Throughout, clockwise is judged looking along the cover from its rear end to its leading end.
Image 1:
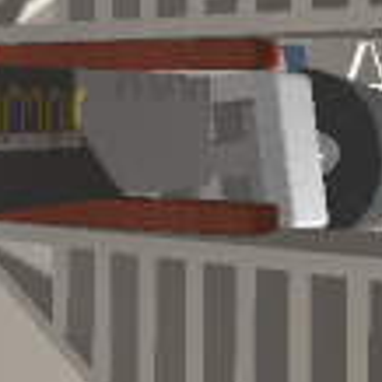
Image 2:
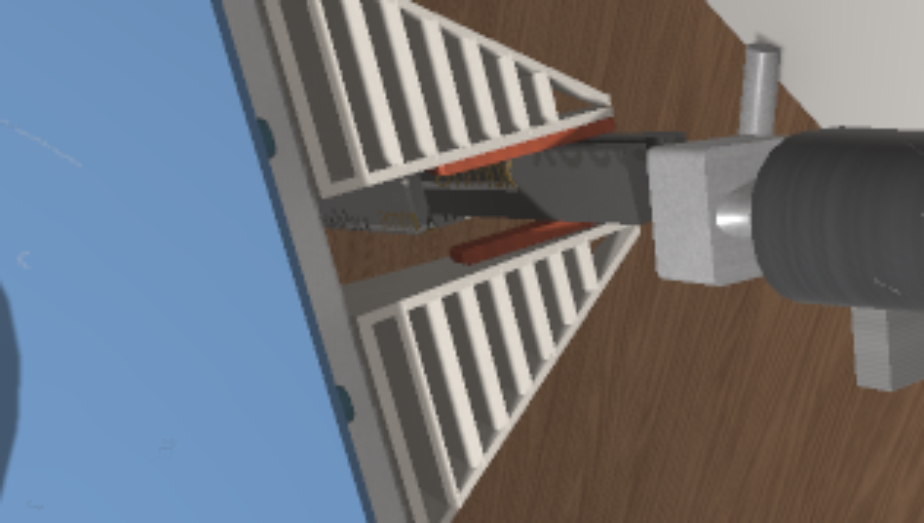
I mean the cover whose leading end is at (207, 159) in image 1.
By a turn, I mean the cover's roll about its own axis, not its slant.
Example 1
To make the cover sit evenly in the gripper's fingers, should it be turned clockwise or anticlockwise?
Clockwise
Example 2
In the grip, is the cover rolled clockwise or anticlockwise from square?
Anticlockwise
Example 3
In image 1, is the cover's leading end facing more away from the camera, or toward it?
Toward
